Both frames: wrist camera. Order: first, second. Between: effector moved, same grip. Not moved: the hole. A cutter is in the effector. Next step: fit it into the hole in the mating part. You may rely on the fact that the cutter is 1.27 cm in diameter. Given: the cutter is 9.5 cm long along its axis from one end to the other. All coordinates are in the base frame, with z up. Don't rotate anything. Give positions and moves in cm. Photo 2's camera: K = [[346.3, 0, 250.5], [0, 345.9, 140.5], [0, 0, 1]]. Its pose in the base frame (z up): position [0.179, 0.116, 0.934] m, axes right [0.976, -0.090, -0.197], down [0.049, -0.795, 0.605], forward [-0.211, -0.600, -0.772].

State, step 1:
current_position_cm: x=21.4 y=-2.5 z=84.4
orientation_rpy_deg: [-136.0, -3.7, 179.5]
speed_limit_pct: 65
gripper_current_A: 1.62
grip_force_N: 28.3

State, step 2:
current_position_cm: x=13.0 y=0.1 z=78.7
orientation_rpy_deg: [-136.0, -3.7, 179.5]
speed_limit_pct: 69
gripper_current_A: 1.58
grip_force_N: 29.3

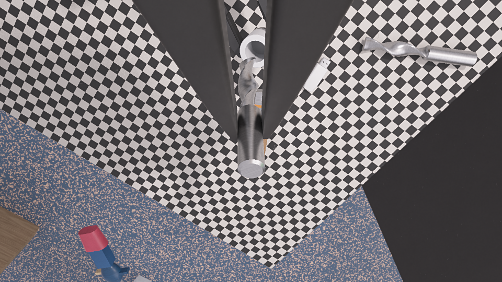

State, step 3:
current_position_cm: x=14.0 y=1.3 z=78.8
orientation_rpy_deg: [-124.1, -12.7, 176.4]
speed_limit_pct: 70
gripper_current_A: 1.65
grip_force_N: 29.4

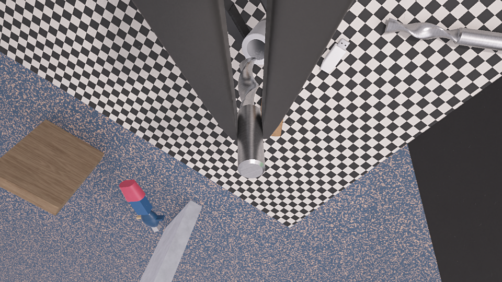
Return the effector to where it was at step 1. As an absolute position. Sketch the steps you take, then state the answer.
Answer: Now at x=14.0 y=1.3 z=78.8
Move by x=7.4 y=-3.8 z=5.6
x: 14.0 + 7.4 = 21.4
y: 1.3 - 3.8 = -2.5
z: 78.8 + 5.6 = 84.4
Final answer: x=21.4 y=-2.5 z=84.4

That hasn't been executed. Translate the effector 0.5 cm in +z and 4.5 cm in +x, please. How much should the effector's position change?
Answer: x=4.5 y=0.0 z=0.5
